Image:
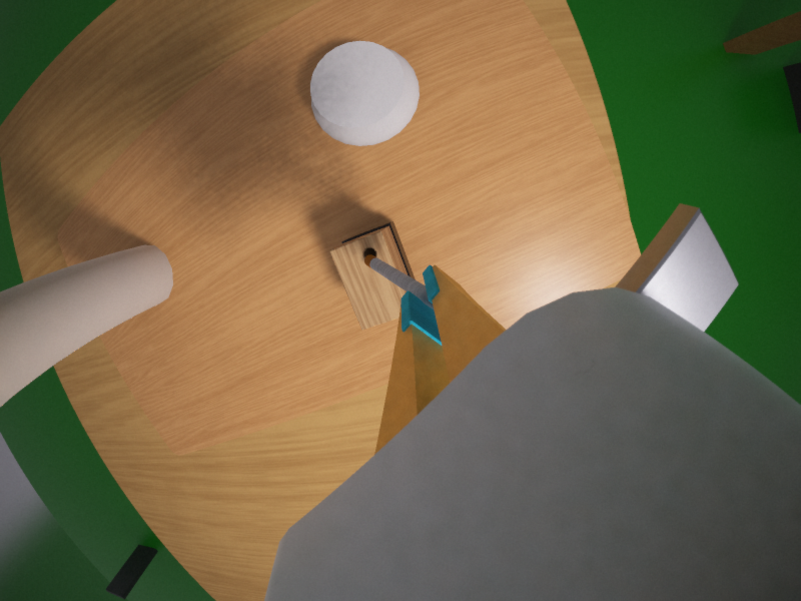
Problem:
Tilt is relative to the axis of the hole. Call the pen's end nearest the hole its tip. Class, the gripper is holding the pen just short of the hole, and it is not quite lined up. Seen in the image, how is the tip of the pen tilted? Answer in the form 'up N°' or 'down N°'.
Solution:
up 5°

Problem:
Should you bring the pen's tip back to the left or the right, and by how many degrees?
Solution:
The right, 32°

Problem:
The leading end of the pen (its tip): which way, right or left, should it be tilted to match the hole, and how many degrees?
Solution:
Right, 32°

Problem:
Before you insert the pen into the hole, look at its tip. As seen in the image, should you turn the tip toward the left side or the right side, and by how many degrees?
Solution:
The right side, 32 degrees

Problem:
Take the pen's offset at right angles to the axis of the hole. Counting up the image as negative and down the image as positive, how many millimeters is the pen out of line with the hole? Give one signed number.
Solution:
+3.5 mm

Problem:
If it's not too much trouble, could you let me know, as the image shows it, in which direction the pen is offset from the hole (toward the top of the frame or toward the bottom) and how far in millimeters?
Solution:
Toward the bottom of the frame, 3.5 mm

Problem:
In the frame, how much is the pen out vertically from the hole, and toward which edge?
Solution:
3.5 mm, toward the bottom edge
